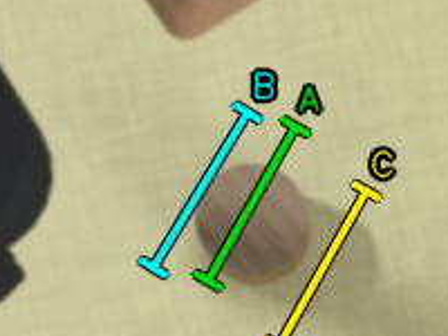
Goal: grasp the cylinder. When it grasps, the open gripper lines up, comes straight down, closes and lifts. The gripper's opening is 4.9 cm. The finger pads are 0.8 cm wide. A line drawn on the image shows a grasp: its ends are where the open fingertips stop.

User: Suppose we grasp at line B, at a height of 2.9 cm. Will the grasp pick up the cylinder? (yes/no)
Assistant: no
